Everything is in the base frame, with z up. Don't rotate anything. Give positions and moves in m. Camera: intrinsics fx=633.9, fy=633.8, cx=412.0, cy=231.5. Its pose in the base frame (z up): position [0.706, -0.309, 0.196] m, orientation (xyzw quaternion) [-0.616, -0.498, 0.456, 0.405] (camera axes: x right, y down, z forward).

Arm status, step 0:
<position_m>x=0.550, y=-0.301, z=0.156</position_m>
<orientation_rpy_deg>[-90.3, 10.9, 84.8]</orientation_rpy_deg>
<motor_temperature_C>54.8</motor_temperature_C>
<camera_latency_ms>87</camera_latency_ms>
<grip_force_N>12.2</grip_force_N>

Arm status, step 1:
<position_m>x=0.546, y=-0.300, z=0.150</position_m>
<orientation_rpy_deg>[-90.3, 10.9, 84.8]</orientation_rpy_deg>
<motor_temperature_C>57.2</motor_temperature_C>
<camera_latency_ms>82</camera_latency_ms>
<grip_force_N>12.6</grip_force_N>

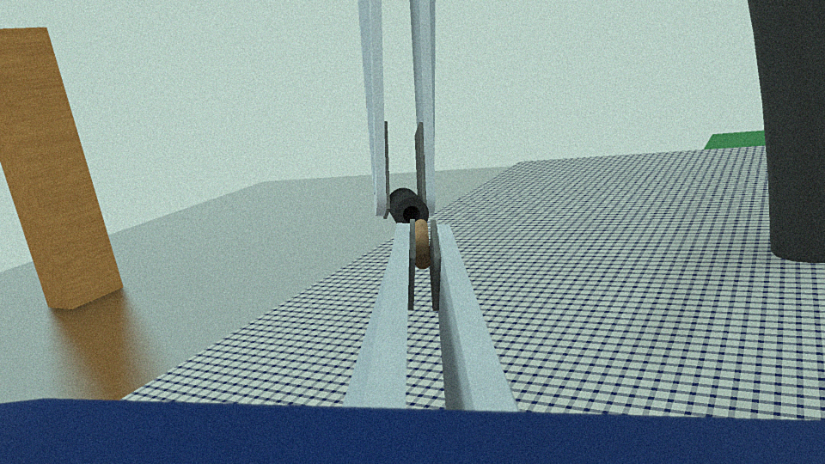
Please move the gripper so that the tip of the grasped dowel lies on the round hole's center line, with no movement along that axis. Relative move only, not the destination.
x=0.000, y=0.000, z=-0.001
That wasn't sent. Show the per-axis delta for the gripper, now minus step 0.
x=-0.004, y=0.001, z=-0.006
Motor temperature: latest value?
57.2 C
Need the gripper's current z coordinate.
0.150
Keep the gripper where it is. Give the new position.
x=0.546, y=-0.300, z=0.150
